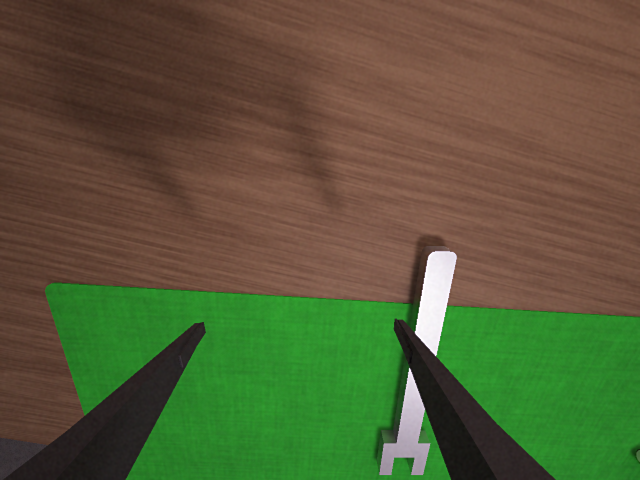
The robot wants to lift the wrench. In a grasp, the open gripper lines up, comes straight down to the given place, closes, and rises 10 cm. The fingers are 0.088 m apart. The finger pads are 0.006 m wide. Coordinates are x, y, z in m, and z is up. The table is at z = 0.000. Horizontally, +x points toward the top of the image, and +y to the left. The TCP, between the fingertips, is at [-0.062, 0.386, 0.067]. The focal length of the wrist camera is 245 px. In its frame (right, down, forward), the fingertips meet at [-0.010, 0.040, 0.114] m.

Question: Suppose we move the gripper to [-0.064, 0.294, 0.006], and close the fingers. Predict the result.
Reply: It swings in the fingers, since they grip too far from its center of mass.

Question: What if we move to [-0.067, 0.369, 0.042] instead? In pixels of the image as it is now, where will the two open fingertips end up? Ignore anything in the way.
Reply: [255, 305] and [410, 302]

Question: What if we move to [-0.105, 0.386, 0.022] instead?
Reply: [242, 337] and [369, 335]
